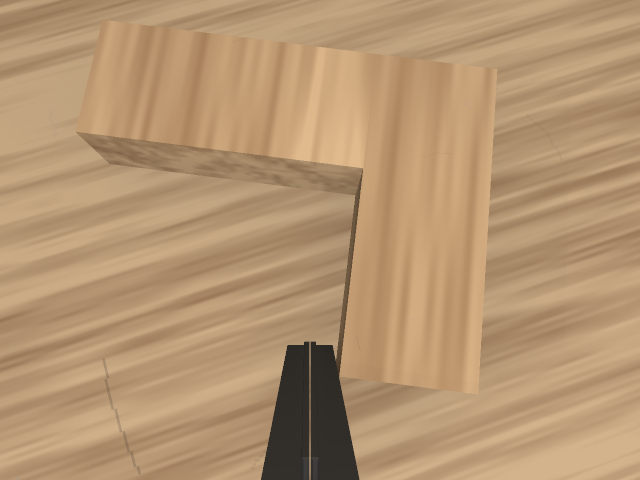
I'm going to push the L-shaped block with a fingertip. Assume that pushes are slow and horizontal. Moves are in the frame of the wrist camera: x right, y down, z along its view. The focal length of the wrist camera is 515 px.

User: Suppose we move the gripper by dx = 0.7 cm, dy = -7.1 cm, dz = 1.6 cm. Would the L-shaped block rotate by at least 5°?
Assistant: No.

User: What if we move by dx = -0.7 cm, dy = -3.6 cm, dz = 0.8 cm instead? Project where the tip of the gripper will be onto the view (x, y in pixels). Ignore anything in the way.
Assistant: [283, 211]
